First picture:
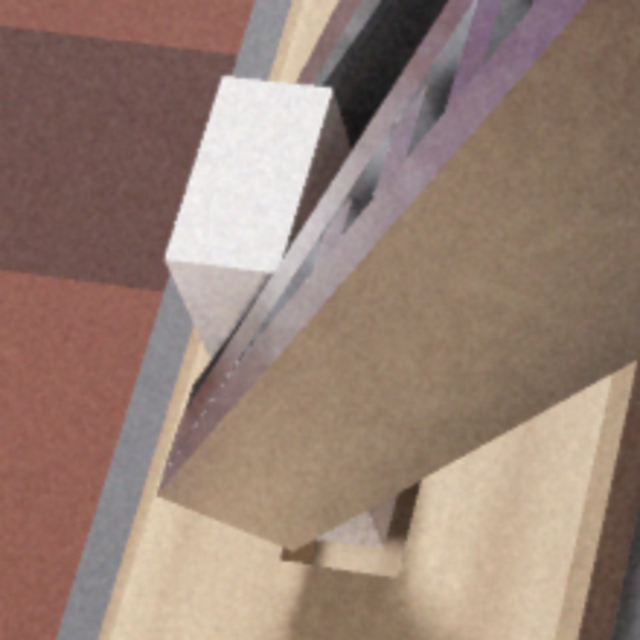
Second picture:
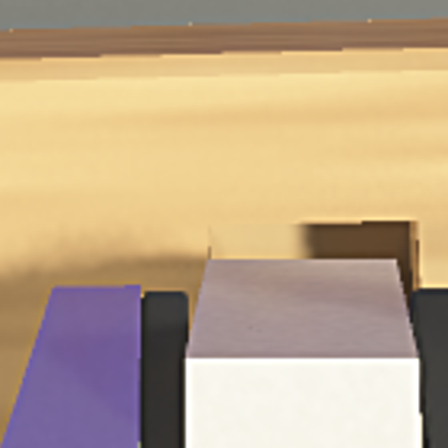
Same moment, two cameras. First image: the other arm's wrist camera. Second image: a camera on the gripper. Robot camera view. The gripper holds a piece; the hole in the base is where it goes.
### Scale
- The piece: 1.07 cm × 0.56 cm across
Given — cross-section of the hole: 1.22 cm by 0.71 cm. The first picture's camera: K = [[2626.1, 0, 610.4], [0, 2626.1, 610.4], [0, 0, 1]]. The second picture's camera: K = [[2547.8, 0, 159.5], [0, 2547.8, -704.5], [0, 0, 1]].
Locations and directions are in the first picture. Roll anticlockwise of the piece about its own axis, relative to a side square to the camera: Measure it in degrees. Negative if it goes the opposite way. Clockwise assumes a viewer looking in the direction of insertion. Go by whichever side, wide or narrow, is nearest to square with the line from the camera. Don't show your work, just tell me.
-32
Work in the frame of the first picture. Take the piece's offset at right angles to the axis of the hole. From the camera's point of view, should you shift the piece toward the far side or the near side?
The far side
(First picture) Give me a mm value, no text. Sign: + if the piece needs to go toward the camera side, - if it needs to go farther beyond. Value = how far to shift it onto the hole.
-1.0
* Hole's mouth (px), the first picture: (361, 479)
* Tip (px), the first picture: (358, 460)
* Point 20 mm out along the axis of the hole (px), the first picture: (313, 290)
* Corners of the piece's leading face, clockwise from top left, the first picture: (334, 375), (426, 387), (383, 548), (289, 535)
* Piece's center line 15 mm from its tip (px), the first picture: (306, 322)
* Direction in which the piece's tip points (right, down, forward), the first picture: [0.10, 0.43, 0.90]
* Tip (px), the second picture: (302, 311)
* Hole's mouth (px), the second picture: (315, 286)
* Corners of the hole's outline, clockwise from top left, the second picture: (208, 225), (417, 220), (423, 348), (212, 353)
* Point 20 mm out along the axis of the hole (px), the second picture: (329, 374)
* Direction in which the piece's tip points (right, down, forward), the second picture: [0.05, 0.21, 0.98]
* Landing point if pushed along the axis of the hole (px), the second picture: (300, 296)
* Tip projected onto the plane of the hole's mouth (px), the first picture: (366, 493)
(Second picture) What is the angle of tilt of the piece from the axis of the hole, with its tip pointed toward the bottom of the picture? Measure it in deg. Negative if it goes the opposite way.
3
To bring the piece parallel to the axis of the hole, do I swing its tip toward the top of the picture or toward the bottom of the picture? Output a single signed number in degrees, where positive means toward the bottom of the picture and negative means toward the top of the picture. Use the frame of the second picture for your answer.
-3
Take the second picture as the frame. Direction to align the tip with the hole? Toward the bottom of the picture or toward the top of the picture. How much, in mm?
Up, 0.5 mm
